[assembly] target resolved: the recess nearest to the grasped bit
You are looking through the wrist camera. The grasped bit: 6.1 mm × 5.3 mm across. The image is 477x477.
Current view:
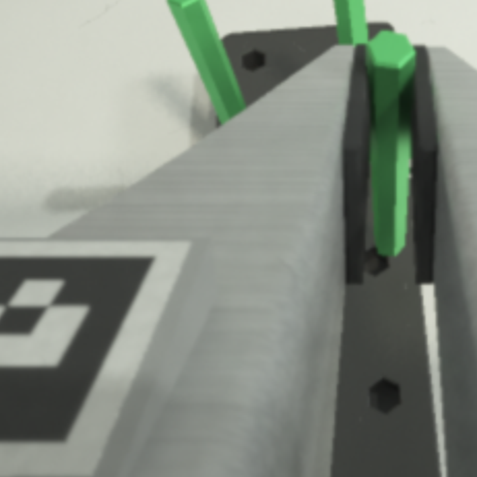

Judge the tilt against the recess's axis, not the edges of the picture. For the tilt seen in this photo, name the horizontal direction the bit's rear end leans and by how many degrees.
Right, 2°

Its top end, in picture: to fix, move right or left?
left

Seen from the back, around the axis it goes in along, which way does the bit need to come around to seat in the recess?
Clockwise

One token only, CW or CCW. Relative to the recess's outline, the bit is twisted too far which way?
CCW

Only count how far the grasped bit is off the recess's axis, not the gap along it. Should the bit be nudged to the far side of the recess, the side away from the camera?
Yes

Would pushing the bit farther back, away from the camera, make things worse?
No

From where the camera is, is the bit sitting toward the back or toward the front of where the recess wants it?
front

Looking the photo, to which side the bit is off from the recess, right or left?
Right

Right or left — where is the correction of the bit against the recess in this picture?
Left
